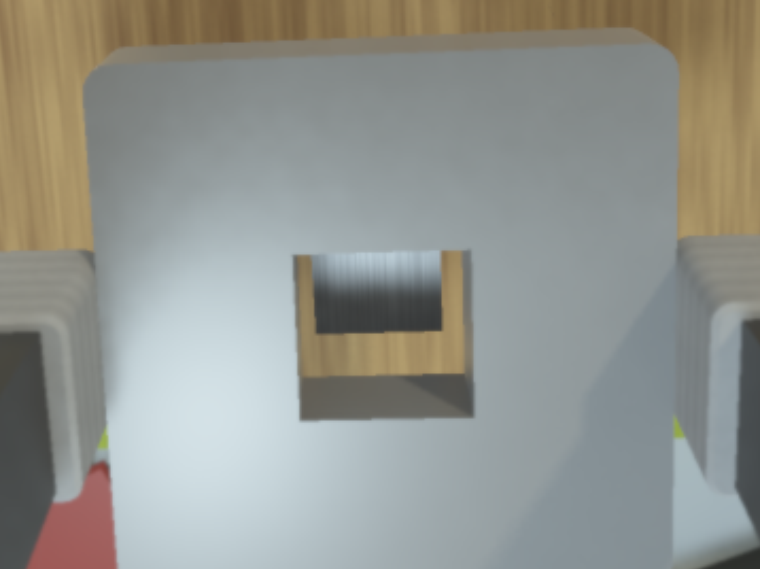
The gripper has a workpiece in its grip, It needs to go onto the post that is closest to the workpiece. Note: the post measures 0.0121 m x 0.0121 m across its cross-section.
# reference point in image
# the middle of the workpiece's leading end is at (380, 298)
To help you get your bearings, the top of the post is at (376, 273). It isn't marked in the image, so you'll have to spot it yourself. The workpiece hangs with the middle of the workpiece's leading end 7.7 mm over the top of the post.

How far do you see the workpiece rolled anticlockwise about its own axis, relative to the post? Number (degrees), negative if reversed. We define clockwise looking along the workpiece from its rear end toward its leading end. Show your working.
Across its leading end, its midline runs from (119, 305) to (649, 291)
Matched to the post, that would run from (119, 307) to (649, 288)
So it's rolled about 1° clockwise
Answer: -1

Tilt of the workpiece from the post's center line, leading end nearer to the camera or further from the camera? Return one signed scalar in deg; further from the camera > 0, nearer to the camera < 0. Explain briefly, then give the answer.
If it were straight, the workpiece would be seen about 22° from end-on
It's seen about 19° from end-on
Its rear end leans 22 - 19 = 3° nearer to the camera, so its leading end points further from the camera
Answer: 3

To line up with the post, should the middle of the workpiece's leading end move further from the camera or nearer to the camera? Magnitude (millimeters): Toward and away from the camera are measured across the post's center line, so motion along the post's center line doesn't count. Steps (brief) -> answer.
Leading end at (380, 298), post at (376, 273)
Gap along the axis ≈ 7.7 mm
Pushed straight on, it lands at (379, 266)
Its miss has a component of 6.5 px nearer to the camera
Scale that way ≈ 9.93 px/mm
Offset = 6.5 / 9.93 = 0.7 mm
Answer: 0.7 mm further

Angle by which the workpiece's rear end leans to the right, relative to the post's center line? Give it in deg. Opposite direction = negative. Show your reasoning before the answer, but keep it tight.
Leading end at (380, 298)
10 mm back along its center line: (384, 338)
If it were straight, that would be at (382, 345)
The difference has a component of 2.5 px to the right
At about 12.26 px/mm, that's 2.5 / 12.26 = 0.2 mm
Its rear end leans asin(0.2 / 10) = 1° that way, so its leading end points to the left
Answer: 1

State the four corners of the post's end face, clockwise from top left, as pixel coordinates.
(309, 214), (439, 210), (442, 331), (315, 334)

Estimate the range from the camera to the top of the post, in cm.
13.1 cm

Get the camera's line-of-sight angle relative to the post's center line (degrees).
21

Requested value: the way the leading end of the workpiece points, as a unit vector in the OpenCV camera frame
[0.06, -0.20, 0.98]
